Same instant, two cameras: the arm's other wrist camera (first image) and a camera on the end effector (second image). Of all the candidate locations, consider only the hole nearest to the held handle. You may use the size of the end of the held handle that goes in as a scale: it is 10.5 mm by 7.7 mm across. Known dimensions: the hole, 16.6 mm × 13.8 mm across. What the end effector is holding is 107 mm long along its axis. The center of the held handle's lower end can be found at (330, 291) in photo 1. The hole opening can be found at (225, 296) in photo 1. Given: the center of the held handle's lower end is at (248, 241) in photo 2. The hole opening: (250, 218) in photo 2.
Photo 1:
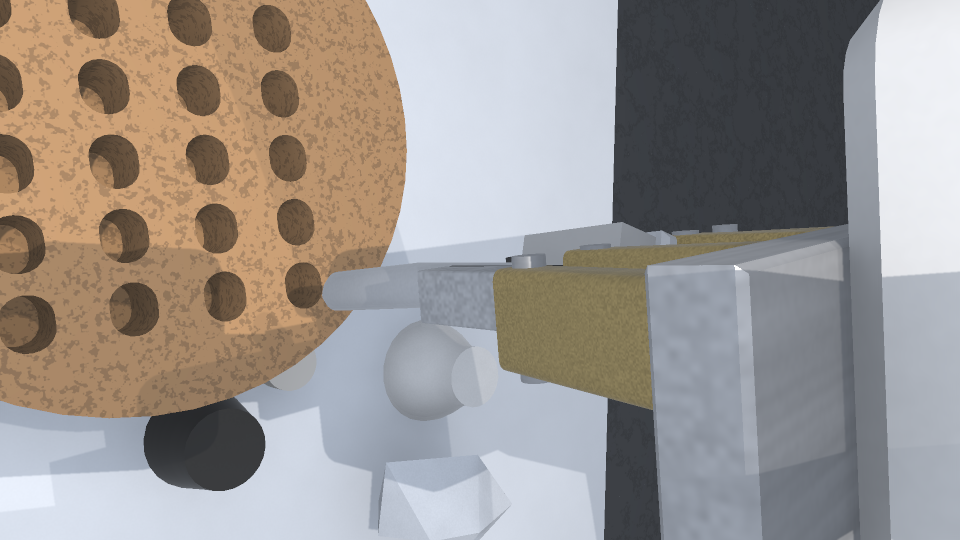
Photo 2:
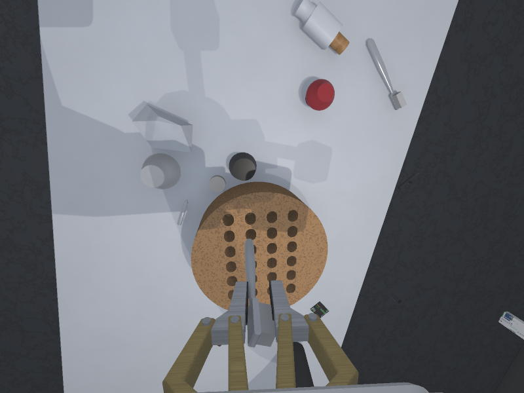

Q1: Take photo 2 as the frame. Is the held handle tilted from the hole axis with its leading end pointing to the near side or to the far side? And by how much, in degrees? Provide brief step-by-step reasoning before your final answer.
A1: If it were straight, the held handle would be seen about 28° from end-on
It's seen about 29° from end-on
Its rear end leans 29 - 28 = 1° to the far side, so its leading end points to the near side
Answer: near side, 1°
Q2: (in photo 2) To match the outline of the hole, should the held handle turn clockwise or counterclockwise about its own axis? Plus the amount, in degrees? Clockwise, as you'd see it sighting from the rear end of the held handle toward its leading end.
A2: counterclockwise, 20°
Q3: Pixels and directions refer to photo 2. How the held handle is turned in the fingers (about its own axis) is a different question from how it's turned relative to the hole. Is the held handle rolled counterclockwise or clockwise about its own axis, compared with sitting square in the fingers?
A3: clockwise
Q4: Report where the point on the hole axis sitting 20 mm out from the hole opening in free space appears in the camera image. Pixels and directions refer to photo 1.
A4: (248, 296)
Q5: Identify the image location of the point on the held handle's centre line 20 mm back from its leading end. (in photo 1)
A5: (370, 288)
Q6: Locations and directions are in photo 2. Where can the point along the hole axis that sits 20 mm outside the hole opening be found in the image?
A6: (251, 224)
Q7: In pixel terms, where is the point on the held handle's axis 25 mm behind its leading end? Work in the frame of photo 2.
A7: (249, 255)
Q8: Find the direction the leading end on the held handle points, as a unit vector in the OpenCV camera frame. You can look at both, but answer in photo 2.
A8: [-0.09, -0.29, 0.95]
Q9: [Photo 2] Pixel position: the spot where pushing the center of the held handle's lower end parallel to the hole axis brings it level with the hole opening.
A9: (244, 219)
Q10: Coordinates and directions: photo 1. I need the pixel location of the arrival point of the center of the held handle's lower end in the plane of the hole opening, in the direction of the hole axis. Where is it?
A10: (246, 292)
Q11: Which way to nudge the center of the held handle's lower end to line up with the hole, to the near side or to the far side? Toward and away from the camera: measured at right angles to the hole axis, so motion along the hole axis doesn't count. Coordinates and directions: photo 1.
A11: near side
